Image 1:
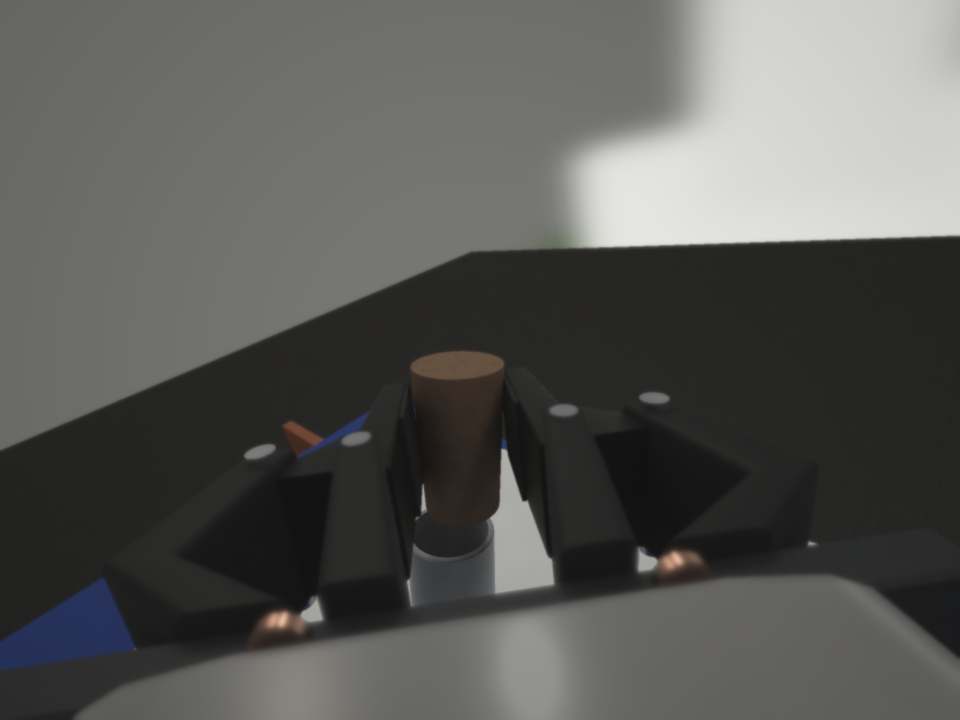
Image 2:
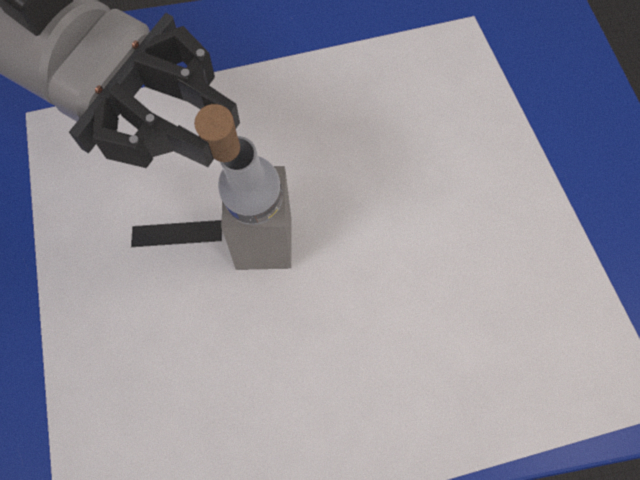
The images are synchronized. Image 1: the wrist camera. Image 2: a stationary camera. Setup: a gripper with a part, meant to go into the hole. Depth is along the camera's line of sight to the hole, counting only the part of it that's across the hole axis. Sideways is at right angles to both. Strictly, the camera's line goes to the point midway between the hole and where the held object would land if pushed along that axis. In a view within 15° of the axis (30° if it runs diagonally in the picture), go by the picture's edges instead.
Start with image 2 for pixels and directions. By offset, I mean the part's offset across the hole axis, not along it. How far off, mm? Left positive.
5.8 mm

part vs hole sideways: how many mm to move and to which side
5.8 mm, right
